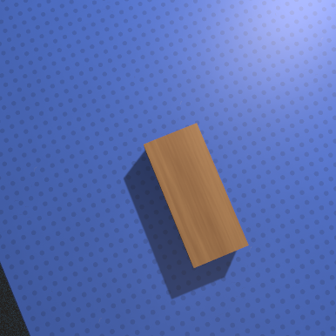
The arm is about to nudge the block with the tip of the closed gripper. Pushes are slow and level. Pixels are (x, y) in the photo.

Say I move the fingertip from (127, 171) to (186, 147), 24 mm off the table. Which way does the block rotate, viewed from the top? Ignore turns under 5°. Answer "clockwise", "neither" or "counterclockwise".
clockwise
